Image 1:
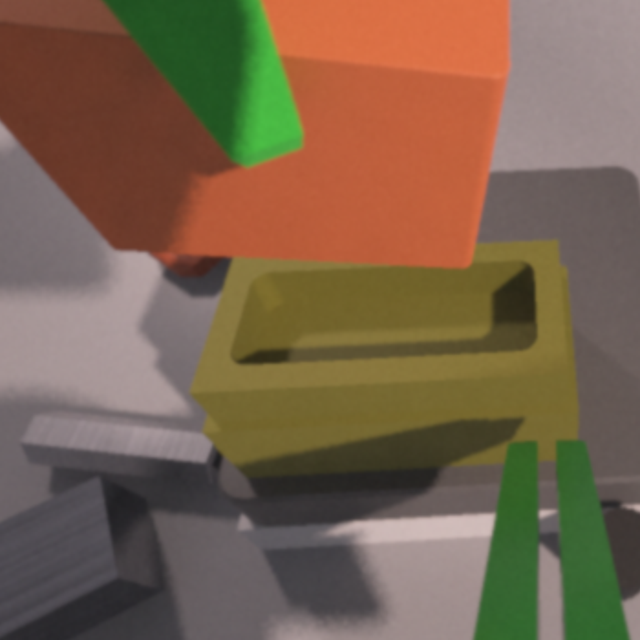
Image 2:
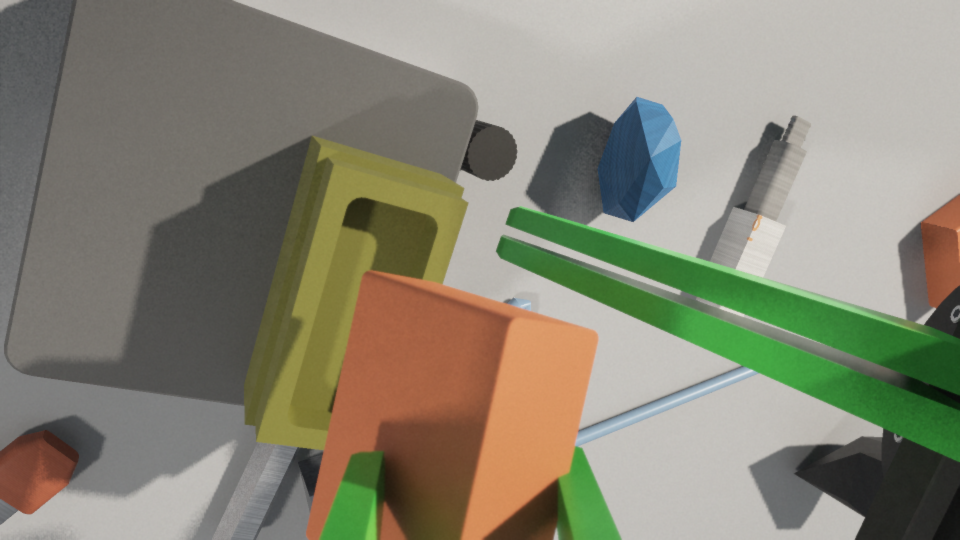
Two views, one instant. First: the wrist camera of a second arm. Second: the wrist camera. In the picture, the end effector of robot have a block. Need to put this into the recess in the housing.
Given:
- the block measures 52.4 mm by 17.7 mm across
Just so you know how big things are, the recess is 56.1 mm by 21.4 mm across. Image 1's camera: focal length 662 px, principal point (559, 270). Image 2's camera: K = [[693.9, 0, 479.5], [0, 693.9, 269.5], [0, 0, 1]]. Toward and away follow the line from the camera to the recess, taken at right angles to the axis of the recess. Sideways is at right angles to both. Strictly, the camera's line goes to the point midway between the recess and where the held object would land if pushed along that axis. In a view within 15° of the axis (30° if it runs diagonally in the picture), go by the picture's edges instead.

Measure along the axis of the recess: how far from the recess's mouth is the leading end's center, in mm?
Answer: 27.8 mm

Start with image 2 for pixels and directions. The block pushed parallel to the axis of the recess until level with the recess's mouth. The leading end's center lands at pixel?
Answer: (353, 351)

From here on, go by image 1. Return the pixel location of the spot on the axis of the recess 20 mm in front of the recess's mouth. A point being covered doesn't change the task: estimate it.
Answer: (365, 240)

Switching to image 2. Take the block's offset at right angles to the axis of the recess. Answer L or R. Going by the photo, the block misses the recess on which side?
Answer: L

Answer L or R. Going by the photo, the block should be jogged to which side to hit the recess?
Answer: R

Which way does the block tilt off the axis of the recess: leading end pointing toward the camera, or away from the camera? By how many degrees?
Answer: 1 degree away

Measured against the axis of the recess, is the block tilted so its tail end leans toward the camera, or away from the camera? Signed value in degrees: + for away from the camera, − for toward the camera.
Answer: -1

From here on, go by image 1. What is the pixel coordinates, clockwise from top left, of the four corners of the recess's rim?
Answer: (253, 272), (534, 259), (538, 350), (226, 366)

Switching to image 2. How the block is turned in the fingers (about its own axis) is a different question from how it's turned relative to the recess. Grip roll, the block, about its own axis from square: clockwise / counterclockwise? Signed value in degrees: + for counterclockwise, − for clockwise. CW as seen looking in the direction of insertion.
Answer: -17

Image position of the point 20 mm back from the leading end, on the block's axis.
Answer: (427, 442)

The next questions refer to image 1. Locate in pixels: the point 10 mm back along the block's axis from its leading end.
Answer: (296, 175)

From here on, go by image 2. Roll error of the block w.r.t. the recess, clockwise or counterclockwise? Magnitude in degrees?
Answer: 0 degrees

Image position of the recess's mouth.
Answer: (362, 322)

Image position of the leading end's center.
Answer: (374, 407)

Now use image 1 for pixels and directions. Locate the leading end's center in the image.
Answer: (306, 210)

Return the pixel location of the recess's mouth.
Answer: (389, 309)

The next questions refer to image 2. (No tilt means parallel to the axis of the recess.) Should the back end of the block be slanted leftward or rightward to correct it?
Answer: It should be slanted leftward.

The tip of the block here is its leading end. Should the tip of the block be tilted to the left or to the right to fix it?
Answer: The tip should be tilted to the right.

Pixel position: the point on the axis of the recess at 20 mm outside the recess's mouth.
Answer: (378, 356)

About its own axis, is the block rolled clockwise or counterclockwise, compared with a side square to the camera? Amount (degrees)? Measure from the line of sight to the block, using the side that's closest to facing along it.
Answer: 26 degrees counterclockwise

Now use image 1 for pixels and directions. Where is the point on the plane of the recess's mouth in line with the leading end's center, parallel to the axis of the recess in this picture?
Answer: (350, 311)

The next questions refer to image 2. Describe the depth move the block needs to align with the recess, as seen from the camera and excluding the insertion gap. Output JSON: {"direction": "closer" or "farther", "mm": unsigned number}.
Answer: {"direction": "closer", "mm": 5.9}
